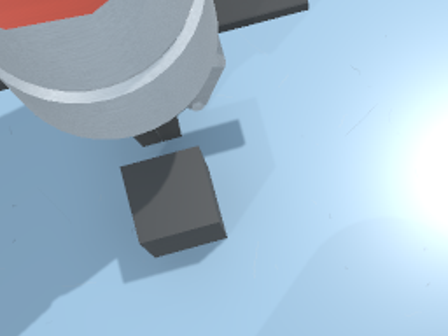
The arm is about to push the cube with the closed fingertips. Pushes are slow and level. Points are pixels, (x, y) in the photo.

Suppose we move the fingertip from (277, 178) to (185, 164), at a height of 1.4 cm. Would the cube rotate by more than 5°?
Yes.
